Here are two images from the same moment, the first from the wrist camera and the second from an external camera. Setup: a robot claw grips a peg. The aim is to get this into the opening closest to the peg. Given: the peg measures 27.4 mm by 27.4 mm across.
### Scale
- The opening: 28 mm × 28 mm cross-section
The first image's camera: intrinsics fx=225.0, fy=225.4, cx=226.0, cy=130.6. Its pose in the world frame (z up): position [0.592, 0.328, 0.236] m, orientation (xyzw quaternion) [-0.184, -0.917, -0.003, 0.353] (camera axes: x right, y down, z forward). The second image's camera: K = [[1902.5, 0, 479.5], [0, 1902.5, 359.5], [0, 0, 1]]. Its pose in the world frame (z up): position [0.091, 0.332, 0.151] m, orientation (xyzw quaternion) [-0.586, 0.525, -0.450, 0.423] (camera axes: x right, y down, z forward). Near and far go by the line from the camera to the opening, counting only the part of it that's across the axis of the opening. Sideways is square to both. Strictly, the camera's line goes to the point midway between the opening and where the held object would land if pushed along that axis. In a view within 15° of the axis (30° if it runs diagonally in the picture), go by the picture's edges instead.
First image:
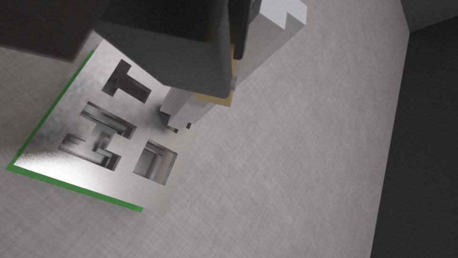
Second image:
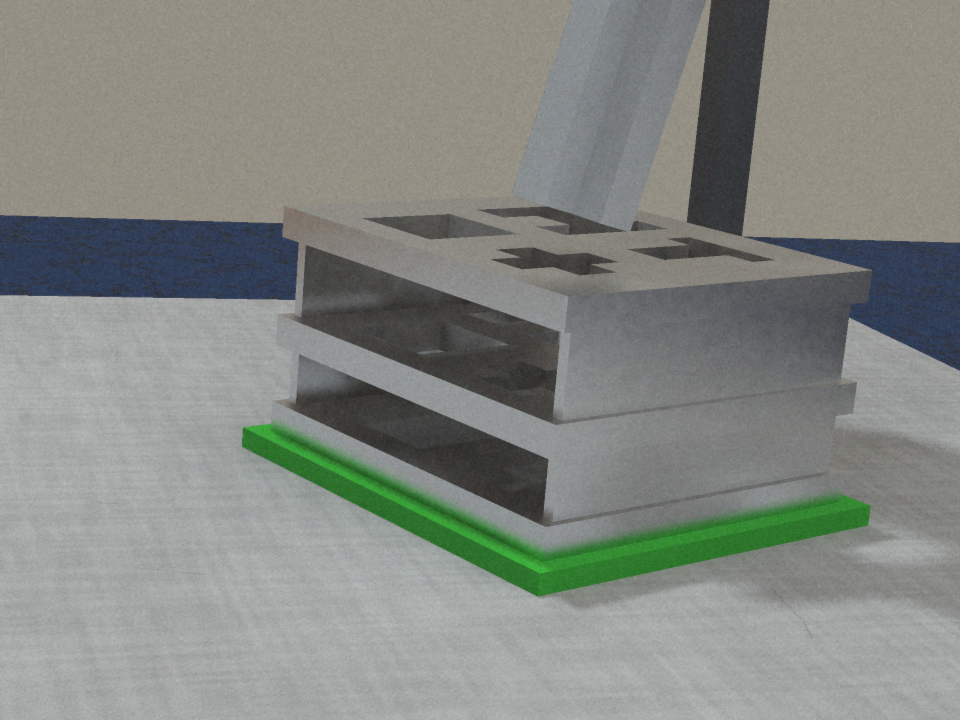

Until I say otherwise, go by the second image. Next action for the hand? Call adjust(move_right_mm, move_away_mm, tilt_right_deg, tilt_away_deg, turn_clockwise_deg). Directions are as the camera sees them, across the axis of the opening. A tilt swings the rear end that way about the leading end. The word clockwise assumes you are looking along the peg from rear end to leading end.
adjust(-2.1, -3.8, -13, -8, 4)
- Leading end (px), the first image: (179, 111)
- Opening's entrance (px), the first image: (177, 115)
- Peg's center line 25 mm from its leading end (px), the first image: (190, 98)
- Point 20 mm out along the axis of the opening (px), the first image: (190, 110)
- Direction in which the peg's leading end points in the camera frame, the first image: [-0.47, 0.28, 0.84]
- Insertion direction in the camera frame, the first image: [-0.65, 0.12, 0.75]
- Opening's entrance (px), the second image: (555, 260)
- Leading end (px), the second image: (569, 212)
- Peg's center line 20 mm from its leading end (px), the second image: (598, 123)
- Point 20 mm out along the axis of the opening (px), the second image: (564, 169)
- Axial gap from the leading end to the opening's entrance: 10 mm
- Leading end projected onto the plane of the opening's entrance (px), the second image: (565, 258)
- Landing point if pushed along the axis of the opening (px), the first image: (172, 114)
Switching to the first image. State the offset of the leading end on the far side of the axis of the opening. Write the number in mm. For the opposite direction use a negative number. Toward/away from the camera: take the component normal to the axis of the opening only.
-4
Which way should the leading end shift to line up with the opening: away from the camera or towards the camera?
Away
